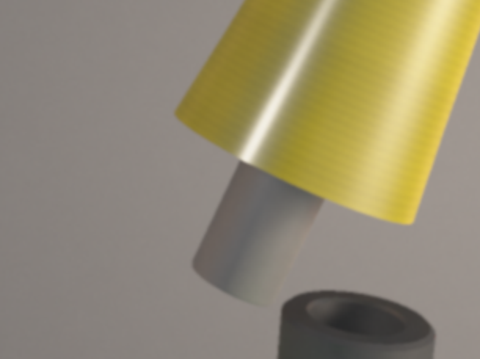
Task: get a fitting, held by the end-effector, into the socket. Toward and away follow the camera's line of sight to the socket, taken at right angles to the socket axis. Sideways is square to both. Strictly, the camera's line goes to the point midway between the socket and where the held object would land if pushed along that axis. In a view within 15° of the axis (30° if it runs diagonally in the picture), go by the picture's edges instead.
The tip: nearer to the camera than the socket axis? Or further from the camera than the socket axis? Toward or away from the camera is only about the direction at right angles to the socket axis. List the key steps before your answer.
Tip at (231, 284), socket at (356, 315)
Gap along the axis ≈ 2.8 mm
Pushed straight in, it lands at (228, 316)
Its miss has a component of 20.3 px nearer to the camera
Scale that way ≈ 4.43 px/mm
Offset = 20.3 / 4.43 = 4.6 mm
=> nearer
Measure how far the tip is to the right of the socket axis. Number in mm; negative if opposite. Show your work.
Tip at (231, 284), socket at (356, 315)
Gap along the axis ≈ 2.8 mm
Pushed straight in, it lands at (228, 316)
Its miss has a component of 128.1 px to the left
Scale that way ≈ 12.74 px/mm
Offset = 128.1 / 12.74 = 10.1 mm
=> -10.1
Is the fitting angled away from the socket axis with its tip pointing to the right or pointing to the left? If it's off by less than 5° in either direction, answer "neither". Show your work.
Tip at (231, 284)
20 mm back along its center line: (336, 66)
If it were straight, that would be at (248, 47)
The difference has a component of 89.1 px to the right
At about 13.2 px/mm, that's 89.1 / 13.2 = 6.8 mm
Its tail end leans asin(6.8 / 20) = 20° that way, so its tip points to the left
=> left
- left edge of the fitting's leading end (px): (190, 264)
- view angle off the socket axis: 69°
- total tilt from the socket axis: 21°
